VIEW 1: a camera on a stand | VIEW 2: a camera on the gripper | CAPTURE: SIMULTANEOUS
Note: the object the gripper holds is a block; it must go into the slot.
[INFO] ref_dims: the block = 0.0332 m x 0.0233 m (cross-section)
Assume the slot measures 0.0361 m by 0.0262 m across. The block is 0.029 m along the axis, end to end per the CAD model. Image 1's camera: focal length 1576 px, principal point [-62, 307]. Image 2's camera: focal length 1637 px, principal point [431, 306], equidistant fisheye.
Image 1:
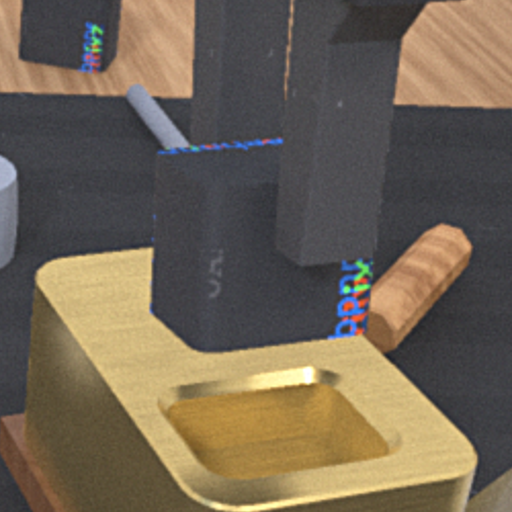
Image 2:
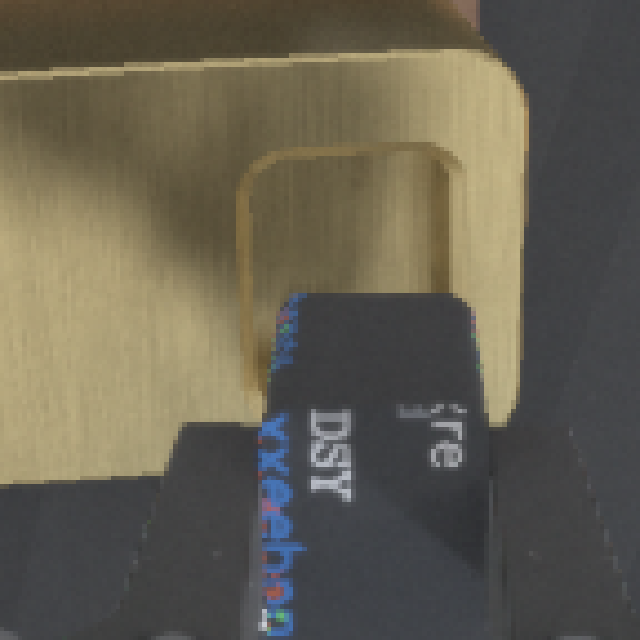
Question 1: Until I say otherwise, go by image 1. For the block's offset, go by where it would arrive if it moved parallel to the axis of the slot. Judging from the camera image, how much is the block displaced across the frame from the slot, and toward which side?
6.6 mm toward the left
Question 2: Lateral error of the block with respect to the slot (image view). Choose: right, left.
Left
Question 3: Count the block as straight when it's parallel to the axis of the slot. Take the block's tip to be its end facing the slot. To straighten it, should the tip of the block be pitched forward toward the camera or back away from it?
The tip should be pitched back away from the camera.
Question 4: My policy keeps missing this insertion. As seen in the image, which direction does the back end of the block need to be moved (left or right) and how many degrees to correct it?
Right, 5 degrees
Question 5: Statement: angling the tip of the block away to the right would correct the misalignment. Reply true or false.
false
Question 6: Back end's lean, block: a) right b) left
b
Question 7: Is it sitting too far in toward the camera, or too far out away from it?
Too far in toward the camera
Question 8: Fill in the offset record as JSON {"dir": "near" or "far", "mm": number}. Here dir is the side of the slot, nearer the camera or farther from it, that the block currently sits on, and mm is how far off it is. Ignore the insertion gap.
{"dir": "near", "mm": 3.3}
